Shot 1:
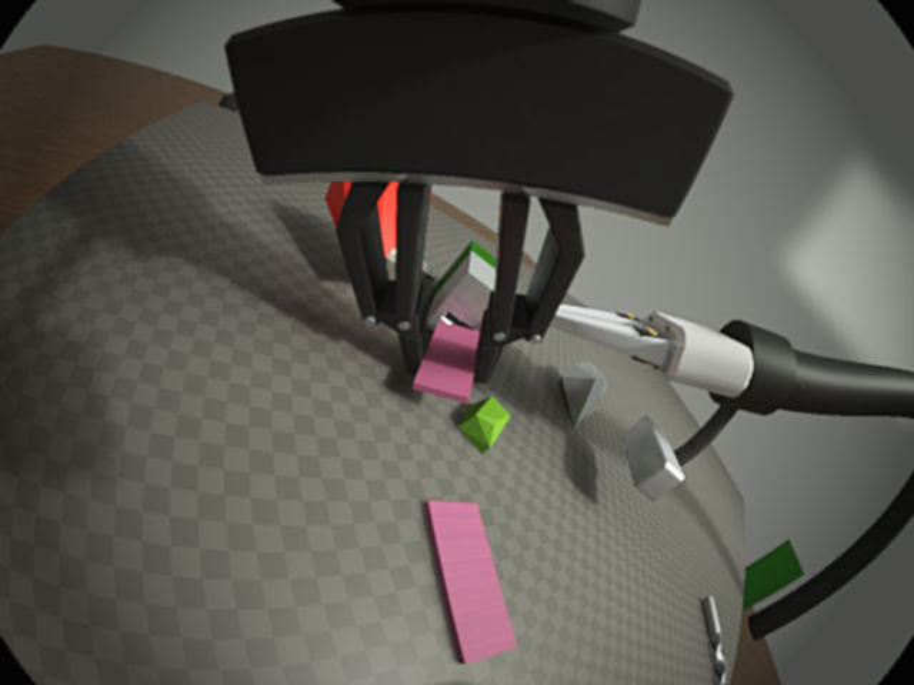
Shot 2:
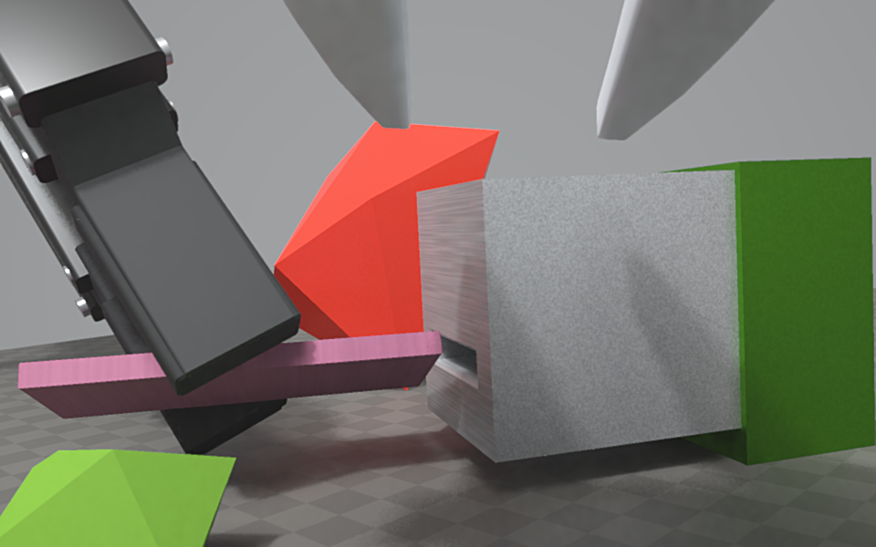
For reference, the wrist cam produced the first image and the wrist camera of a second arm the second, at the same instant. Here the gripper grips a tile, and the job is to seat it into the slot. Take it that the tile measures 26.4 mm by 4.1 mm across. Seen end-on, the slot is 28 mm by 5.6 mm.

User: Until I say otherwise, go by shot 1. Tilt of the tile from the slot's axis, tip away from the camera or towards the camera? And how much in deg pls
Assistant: 2° away
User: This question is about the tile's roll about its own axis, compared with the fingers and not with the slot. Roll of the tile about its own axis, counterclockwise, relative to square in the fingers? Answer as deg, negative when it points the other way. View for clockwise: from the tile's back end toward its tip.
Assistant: -8
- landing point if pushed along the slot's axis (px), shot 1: [459, 326]
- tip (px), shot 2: [429, 360]
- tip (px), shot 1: [458, 329]
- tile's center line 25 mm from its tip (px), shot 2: [295, 372]
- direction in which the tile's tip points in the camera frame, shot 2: [0.98, -0.06, 0.21]
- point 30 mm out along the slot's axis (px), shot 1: [459, 352]
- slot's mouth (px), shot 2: [451, 356]
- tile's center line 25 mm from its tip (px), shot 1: [453, 348]
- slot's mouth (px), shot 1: [462, 327]
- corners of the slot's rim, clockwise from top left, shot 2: [431, 332], [475, 352], [476, 385], [432, 359]
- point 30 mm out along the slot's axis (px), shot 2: [290, 372]
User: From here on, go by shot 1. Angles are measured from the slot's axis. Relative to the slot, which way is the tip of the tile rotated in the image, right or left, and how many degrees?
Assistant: Right, 3 degrees
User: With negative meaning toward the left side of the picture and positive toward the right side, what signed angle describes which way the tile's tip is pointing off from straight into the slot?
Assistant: +3°
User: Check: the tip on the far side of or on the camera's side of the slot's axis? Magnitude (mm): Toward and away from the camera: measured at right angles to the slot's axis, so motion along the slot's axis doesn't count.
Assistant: 0.5 mm to the camera's side
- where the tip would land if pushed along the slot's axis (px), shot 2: [448, 358]
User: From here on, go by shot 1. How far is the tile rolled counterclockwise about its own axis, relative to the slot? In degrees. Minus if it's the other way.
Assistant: 24
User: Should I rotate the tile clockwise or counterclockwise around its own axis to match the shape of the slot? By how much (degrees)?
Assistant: 24° clockwise
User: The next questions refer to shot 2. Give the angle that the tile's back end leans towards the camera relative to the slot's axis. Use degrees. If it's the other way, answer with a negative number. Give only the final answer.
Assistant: -4
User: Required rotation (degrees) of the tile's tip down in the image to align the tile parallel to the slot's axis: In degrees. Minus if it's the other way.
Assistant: -1
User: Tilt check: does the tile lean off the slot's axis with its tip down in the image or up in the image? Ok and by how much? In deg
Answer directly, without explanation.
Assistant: 1° down
